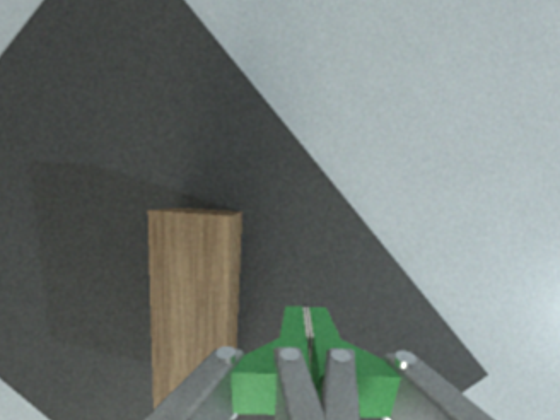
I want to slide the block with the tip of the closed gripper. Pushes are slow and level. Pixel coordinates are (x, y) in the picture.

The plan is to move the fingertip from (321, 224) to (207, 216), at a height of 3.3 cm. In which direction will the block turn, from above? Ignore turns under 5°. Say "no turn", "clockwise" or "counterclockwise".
counterclockwise
